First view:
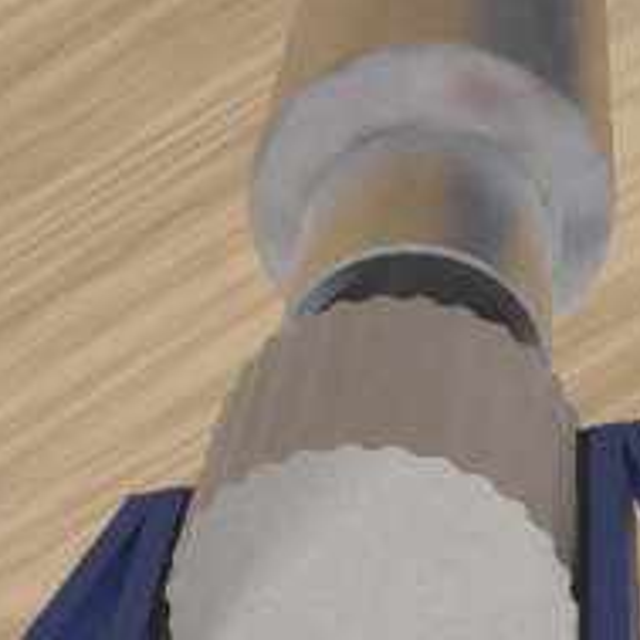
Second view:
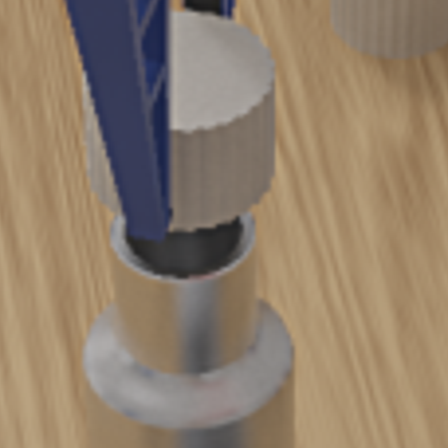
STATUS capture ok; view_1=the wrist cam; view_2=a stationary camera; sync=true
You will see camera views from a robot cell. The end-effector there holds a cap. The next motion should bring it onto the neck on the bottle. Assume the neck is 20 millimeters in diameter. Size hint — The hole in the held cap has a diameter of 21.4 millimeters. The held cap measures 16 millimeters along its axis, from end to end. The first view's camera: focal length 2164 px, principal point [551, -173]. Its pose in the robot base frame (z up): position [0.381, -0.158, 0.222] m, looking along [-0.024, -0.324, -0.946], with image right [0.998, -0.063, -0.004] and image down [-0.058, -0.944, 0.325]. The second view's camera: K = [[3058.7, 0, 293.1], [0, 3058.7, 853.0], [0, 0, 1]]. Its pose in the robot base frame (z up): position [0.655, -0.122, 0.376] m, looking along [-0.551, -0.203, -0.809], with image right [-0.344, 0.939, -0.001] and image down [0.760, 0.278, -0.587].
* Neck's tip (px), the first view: [412, 369]
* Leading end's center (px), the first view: [401, 457]
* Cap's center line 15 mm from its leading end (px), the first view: [374, 606]
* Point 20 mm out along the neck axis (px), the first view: [392, 546]
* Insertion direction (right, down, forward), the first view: [0.00, -0.33, 0.95]
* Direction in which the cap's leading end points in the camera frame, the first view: [0.04, -0.33, 0.94]
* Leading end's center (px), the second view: [180, 169]
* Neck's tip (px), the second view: [183, 229]
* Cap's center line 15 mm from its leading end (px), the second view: [178, 78]
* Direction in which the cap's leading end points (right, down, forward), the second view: [-0.01, 0.62, 0.79]
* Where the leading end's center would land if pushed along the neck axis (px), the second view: [183, 228]
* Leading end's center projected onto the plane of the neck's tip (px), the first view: [411, 369]
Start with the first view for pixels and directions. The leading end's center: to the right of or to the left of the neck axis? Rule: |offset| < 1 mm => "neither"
neither
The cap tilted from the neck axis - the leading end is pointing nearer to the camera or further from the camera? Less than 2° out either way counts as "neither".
neither
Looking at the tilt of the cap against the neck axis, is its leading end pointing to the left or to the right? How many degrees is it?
Right, 2°
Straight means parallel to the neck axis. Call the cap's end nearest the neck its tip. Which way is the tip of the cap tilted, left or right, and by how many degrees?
Right, 2 degrees
